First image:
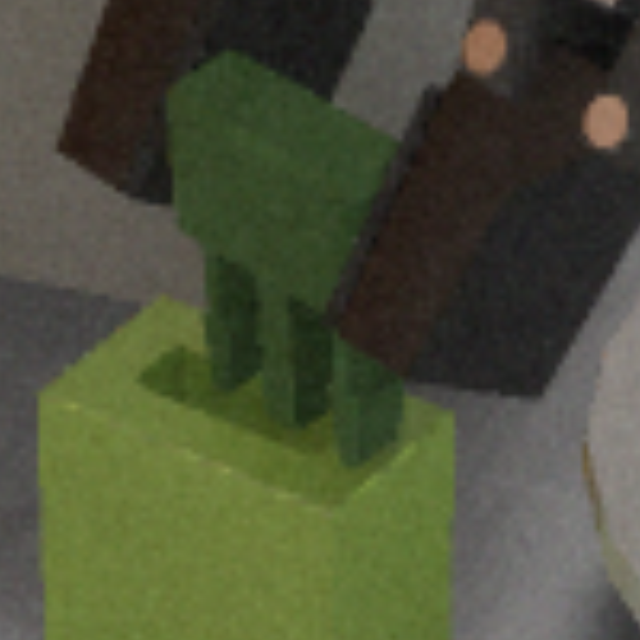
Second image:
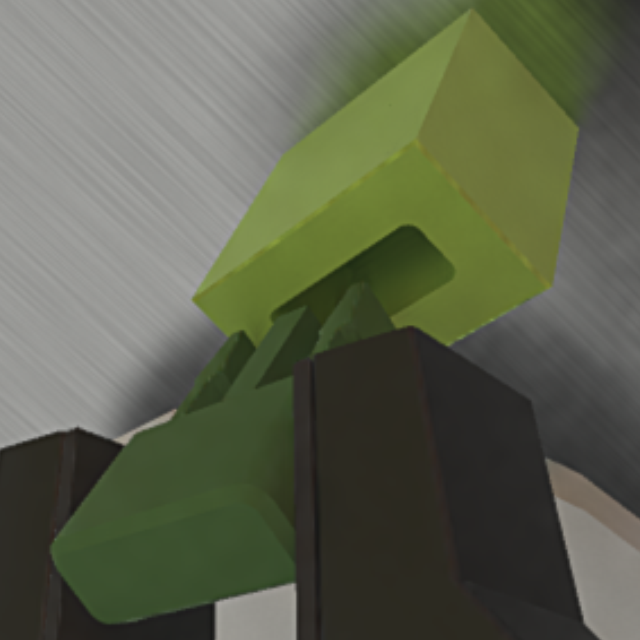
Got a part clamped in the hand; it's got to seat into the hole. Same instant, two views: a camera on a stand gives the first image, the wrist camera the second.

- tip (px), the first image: [306, 411]
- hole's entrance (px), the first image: [245, 400]
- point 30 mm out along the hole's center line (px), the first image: [243, 131]
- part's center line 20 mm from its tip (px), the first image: [296, 242]
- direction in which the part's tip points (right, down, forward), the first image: [-0.01, 0.73, 0.69]
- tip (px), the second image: [311, 334]
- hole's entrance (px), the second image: [358, 296]
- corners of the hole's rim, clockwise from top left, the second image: [264, 316], [410, 219], [461, 274], [313, 364]
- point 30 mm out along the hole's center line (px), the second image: [270, 508]
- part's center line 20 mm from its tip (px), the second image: [238, 453]
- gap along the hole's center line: 1.5 mm
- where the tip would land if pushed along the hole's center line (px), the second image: [315, 325]
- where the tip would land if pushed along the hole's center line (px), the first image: [306, 423]

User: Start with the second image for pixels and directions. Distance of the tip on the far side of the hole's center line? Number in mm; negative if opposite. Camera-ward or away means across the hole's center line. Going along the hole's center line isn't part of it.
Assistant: 6.1

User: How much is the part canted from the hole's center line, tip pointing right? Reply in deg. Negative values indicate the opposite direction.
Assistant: 4

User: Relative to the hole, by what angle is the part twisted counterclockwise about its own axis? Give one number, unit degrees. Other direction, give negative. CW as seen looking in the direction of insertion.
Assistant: -10

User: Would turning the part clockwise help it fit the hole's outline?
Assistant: No.

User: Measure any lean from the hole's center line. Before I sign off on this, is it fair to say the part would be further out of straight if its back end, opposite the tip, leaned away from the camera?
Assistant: No

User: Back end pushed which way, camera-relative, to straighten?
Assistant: Away from the camera.

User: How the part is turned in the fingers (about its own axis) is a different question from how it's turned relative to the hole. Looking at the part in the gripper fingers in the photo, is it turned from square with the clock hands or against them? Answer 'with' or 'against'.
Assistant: against

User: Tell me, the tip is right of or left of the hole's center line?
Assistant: left

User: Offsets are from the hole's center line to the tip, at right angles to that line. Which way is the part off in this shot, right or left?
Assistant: It's off to the left.

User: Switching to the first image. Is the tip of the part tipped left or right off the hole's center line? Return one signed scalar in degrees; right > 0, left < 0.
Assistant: 3
